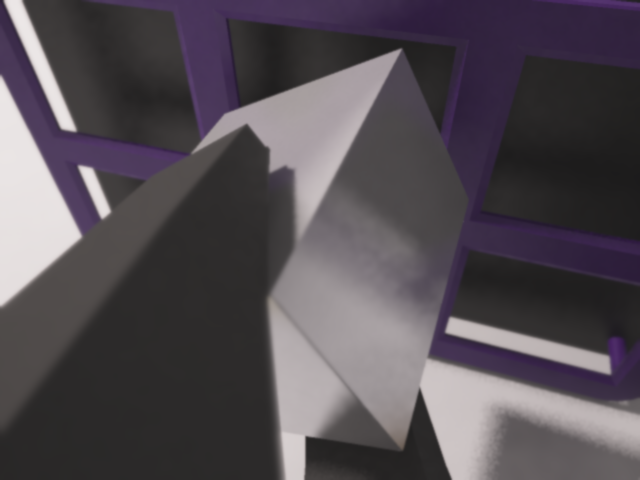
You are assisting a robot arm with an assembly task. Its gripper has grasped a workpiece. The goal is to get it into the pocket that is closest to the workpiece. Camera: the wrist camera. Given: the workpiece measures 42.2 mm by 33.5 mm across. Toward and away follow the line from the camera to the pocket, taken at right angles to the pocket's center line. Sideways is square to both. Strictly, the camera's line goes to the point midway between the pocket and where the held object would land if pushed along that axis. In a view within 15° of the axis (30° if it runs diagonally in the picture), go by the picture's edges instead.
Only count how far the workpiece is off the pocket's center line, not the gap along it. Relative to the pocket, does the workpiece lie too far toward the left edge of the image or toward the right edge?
It lies too far toward the right edge.
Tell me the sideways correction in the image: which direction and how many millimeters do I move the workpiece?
Left, 5.4 mm
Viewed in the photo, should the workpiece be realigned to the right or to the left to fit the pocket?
Left
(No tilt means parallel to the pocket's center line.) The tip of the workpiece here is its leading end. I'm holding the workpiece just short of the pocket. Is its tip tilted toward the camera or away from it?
Toward the camera.
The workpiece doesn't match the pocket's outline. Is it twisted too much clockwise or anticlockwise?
anticlockwise
